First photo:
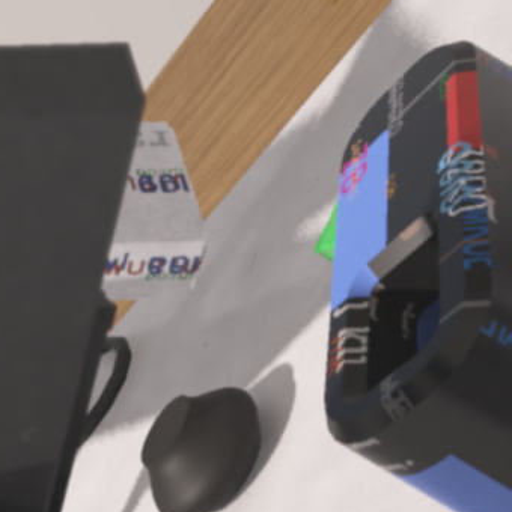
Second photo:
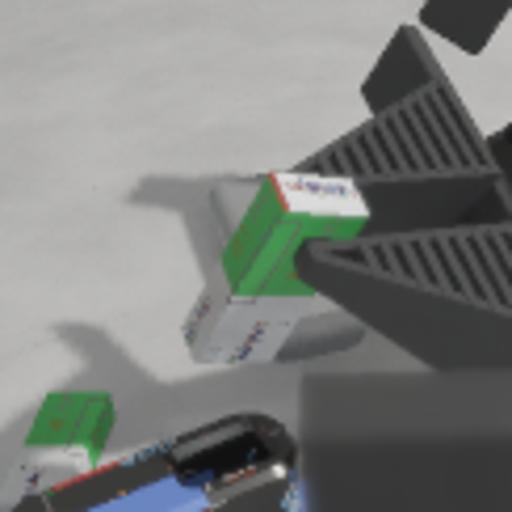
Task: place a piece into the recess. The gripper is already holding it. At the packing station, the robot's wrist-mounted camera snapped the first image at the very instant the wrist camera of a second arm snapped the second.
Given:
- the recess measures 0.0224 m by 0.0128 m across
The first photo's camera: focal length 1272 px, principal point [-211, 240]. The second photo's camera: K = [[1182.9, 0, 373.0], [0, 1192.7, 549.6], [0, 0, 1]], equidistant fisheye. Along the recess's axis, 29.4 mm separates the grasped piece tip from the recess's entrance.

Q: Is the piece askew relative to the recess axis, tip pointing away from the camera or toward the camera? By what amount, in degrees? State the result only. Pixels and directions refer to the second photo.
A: 17° away
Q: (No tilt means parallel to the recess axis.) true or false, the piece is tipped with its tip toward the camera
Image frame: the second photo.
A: false
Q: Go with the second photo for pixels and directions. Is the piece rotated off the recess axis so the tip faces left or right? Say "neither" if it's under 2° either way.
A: Left
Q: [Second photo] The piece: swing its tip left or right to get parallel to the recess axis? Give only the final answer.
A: Right
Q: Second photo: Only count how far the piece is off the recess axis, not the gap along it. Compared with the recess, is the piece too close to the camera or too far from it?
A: Too far
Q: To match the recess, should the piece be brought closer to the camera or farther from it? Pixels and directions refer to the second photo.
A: Closer
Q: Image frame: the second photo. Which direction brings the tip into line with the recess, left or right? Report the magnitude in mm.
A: 5.2 mm left
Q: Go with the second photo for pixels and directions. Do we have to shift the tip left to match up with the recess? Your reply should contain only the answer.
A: Yes
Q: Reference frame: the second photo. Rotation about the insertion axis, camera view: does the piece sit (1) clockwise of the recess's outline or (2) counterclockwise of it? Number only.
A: 1
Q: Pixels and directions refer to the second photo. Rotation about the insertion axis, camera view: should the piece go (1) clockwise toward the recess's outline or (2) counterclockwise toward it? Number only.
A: 2
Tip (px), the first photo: [182, 208]
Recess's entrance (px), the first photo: [390, 304]
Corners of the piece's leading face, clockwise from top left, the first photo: [173, 127], [209, 238], [192, 291], [158, 180]
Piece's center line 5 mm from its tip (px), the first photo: [141, 209]
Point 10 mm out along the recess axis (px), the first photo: [321, 263]
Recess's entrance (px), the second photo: [220, 453]
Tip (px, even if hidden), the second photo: [225, 346]
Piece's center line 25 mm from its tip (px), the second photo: [269, 274]
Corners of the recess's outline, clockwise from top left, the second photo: [169, 455], [251, 423], [273, 451], [189, 485]
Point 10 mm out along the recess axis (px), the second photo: [215, 421]
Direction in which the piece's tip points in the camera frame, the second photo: [-0.47, 0.50, 0.73]
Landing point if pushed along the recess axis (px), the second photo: [241, 444]
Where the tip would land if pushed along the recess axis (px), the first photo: [390, 333]
